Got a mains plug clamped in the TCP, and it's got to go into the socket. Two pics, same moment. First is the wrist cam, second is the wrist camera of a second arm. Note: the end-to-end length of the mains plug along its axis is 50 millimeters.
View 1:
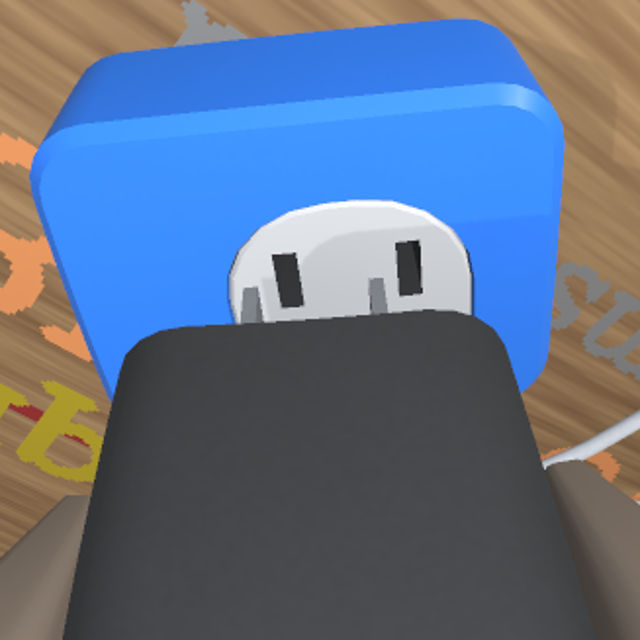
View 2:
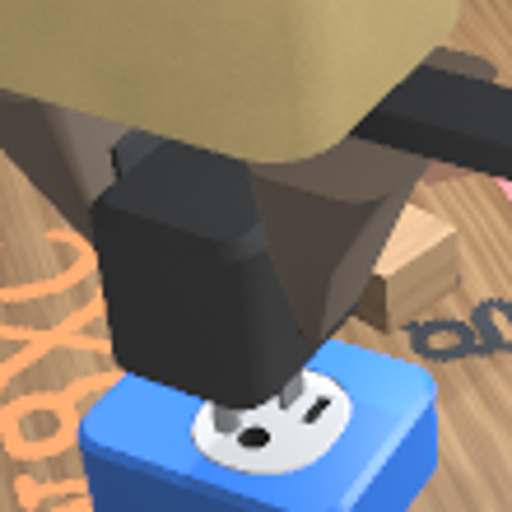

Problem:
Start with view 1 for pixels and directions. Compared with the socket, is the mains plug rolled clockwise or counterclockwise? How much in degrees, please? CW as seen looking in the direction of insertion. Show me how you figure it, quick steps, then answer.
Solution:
Across its leading end, its midline runs from [254, 344] to [385, 335]
Matched to the socket, that would run from [254, 346] to [385, 334]
So it's rolled about 2° clockwise
So: 2 degrees clockwise
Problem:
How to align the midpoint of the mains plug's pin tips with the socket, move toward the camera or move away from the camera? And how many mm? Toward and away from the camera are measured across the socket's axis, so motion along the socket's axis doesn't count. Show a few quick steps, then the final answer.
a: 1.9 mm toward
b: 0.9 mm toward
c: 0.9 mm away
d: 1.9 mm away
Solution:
View 1: leading end at [320, 340], socket at [353, 311]
View 2: leading end at [246, 407], socket at [271, 417]
Let g be the gap along the axis, d the offset away from view 1's camera, and s the offset to the right in view 1
s ≈ -3.8 mm
In view 1 it looks 2.8 mm out along the axis: 0.67 g + 0.75 d + 0.02 s = 2.8
In view 2 it looks 2.2 mm out along the axis: 0.74 g - 0.52 d - 0.42 s = 2.2
Solving: g = 2.2 mm, d = 1.9 mm
So: a
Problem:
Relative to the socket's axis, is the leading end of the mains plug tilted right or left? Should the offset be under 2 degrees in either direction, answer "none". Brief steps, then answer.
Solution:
Leading end at [320, 340]
30 mm back along its center line: [331, 583]
If it were straight, that would be at [333, 587]
The difference has a component of 1.2 px left
At about 12.52 px/mm, that's 1.2 / 12.52 = 0.1 mm
Its rear end leans asin(0.1 / 30) = 0° that way
So: none
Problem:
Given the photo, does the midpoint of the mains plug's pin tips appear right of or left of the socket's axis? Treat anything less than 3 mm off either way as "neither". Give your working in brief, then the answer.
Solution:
Leading end at [320, 340], socket at [353, 311]
Gap along the axis ≈ 2.2 mm
Pushed straight in, it lands at [319, 326]
Its miss has a component of 34.7 px left
Scale that way ≈ 9.18 px/mm
Offset = 34.7 / 9.18 = 3.8 mm
So: left
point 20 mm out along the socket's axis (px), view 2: [260, 330]
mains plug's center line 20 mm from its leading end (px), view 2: [236, 318]
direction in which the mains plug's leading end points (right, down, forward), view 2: [0.03, 0.79, 0.61]
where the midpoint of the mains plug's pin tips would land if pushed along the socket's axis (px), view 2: [247, 417]
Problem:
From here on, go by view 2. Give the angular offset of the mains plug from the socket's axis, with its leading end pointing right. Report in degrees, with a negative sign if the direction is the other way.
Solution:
-1
